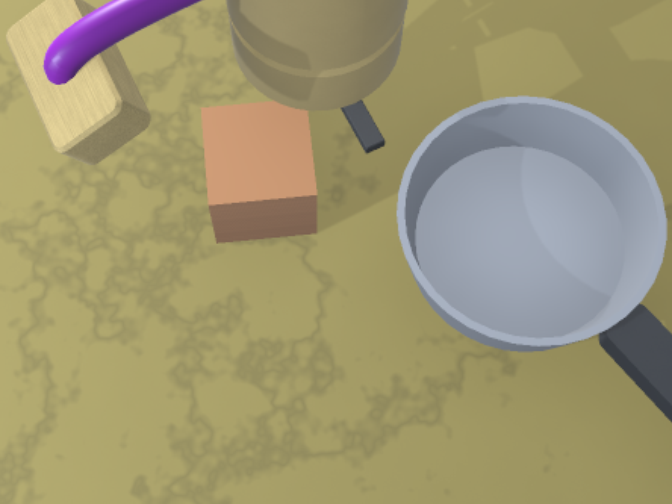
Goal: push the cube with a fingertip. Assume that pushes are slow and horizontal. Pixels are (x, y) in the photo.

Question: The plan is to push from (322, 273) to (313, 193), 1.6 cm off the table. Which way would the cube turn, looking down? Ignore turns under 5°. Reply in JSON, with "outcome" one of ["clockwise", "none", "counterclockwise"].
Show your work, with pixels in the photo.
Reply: In the photo, it goes mostly up.
The center of mass is at (260, 172). Projected to the push's height, it's at (261, 179).
The push's line passes right of the center of mass.
Pushing up, right of the center of mass, turns it counterclockwise.
Answer: {"outcome": "counterclockwise"}
